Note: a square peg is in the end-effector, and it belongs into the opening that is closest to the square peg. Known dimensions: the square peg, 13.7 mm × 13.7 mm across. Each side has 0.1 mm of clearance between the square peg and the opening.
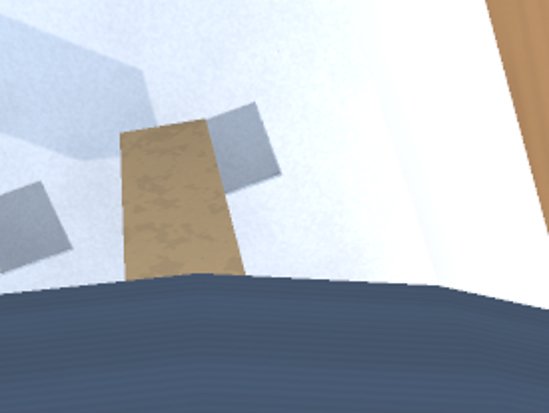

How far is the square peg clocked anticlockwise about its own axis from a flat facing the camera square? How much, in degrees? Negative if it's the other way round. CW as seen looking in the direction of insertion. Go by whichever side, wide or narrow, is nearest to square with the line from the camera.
1
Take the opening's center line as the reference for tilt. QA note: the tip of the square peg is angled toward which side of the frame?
Left
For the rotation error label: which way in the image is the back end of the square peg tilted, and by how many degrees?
Right, 5°
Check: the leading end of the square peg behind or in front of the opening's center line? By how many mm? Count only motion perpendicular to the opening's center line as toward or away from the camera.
2 mm in front
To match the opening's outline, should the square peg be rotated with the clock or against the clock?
against
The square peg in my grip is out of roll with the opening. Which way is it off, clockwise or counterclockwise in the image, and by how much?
Clockwise, by 12°.
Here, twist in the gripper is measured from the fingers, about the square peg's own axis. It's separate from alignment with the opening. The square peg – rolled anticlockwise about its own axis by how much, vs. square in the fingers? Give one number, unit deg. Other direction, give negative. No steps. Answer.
7
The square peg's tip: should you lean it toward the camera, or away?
away
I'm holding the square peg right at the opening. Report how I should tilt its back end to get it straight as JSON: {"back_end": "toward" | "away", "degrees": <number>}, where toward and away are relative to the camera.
{"back_end": "toward", "degrees": 7}
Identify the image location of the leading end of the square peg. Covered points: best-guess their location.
x=169, y=161
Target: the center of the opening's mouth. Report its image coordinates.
x=229, y=153
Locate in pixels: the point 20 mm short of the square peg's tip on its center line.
x=178, y=226
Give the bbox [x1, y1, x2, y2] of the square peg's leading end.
[124, 121, 211, 200]
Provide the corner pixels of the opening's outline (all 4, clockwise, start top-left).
x=177, y=131, x=254, y=103, x=280, y=174, x=206, y=201
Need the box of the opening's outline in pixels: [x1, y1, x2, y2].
[177, 103, 280, 201]
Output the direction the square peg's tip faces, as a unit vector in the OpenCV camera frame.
[-0.11, -0.43, 0.90]
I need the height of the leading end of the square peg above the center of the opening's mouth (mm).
9
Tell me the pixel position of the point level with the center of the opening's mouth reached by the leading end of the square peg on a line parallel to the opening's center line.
x=170, y=143
